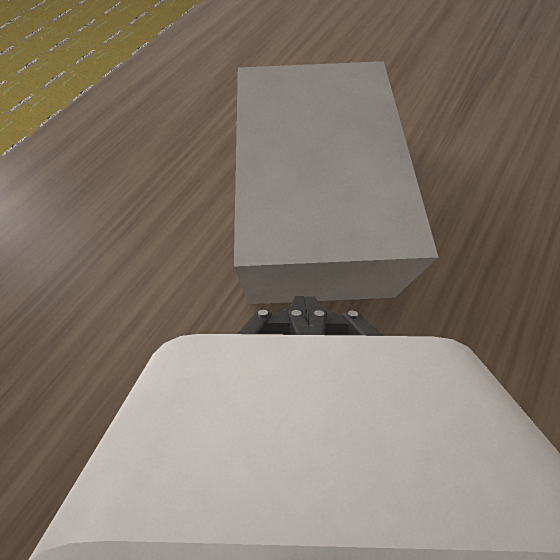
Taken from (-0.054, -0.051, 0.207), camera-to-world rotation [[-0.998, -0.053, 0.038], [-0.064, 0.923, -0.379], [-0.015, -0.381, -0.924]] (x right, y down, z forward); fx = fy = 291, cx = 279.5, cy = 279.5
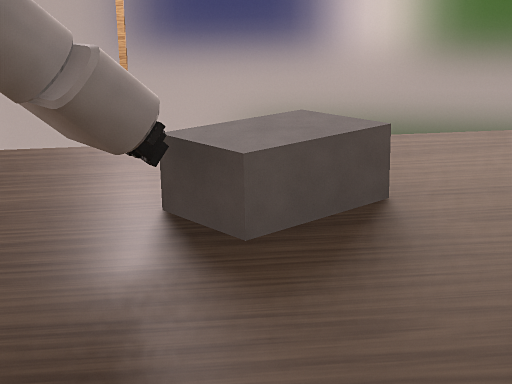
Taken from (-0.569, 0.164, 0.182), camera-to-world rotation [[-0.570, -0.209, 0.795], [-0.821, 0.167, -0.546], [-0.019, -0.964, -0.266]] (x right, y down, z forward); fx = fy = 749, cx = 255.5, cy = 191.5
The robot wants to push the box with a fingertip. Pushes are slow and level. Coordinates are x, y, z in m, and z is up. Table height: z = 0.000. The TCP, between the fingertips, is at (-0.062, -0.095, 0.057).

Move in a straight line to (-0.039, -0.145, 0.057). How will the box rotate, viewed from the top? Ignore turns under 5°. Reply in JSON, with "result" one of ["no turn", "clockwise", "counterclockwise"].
{"result": "clockwise"}
